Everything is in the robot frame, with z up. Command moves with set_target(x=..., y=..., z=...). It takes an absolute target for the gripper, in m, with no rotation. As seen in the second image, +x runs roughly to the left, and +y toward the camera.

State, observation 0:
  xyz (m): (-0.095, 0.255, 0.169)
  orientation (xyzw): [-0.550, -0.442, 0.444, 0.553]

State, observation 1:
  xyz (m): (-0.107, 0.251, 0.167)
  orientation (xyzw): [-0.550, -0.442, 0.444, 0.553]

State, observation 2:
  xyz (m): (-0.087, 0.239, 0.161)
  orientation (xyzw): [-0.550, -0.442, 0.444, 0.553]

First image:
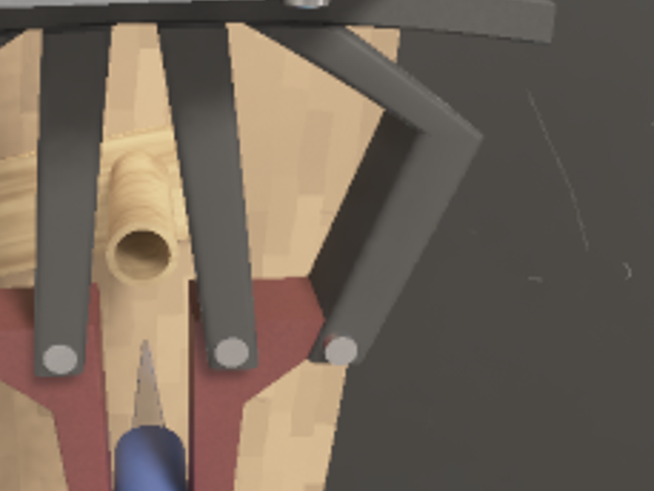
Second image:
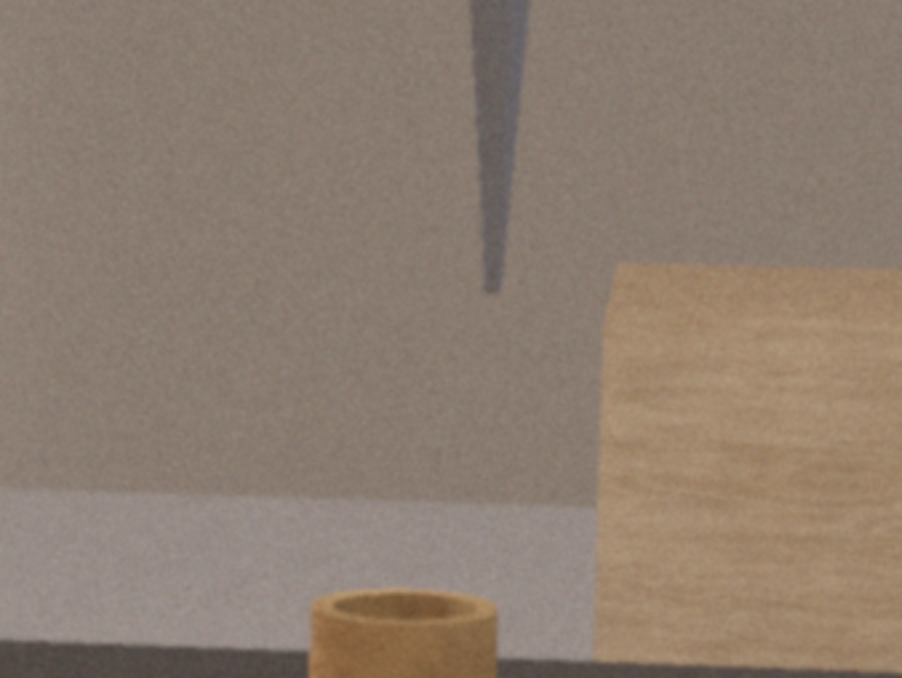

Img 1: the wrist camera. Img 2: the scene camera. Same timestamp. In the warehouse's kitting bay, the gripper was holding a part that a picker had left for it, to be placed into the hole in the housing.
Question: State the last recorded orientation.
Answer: [-0.550, -0.442, 0.444, 0.553]
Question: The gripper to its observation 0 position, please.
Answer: set_target(x=-0.095, y=0.255, z=0.169)
